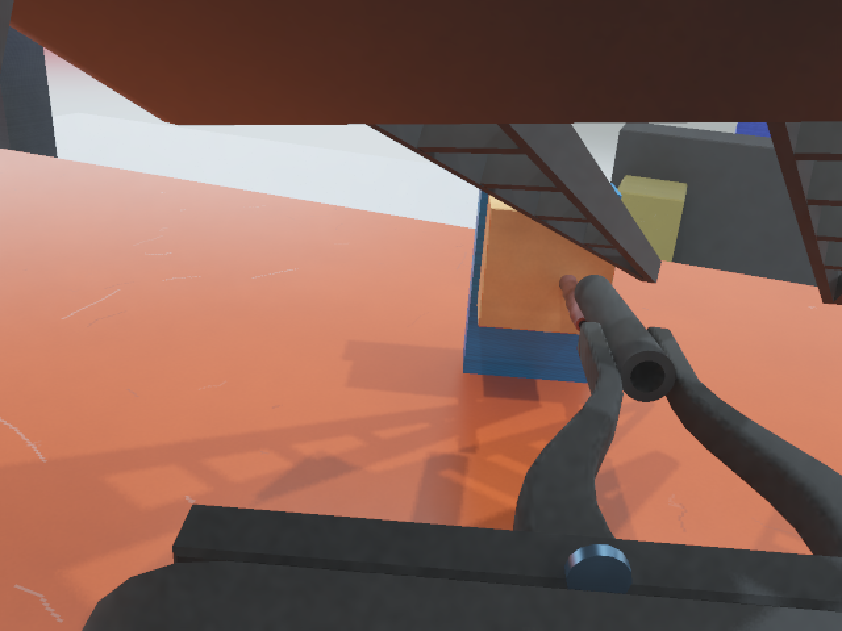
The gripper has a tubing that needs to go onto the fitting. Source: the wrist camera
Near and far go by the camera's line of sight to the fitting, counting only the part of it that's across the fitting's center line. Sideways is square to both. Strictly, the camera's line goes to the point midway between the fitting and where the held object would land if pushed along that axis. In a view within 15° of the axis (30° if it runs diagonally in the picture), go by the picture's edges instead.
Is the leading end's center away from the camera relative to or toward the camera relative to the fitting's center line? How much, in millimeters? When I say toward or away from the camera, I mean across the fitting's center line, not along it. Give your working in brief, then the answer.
Leading end at [593, 292], fitting at [583, 324]
Gap along the axis ≈ 1.2 mm
Pushed straight on, it lands at [592, 290]
Its miss has a component of 28.6 px toward the camera
Scale that way ≈ 4.42 px/mm
Offset = 28.6 / 4.42 = 6.5 mm
Answer: Toward, 6.5 mm
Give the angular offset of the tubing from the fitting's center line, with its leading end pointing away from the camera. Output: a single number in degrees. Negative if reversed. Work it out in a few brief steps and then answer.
If it were straight, the tubing would be seen about 24° from end-on
It's seen about 17° from end-on
Its rear end leans 24 - 17 = 7° toward the camera, so its leading end points away from the camera
Answer: 7
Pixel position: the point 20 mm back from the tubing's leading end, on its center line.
[611, 321]
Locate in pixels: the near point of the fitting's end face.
[580, 317]
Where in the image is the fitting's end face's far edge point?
[586, 331]
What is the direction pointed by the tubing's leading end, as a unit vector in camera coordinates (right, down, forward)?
[0.06, -0.28, 0.96]
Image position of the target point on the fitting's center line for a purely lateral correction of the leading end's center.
[584, 327]
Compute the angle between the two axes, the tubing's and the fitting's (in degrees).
7°
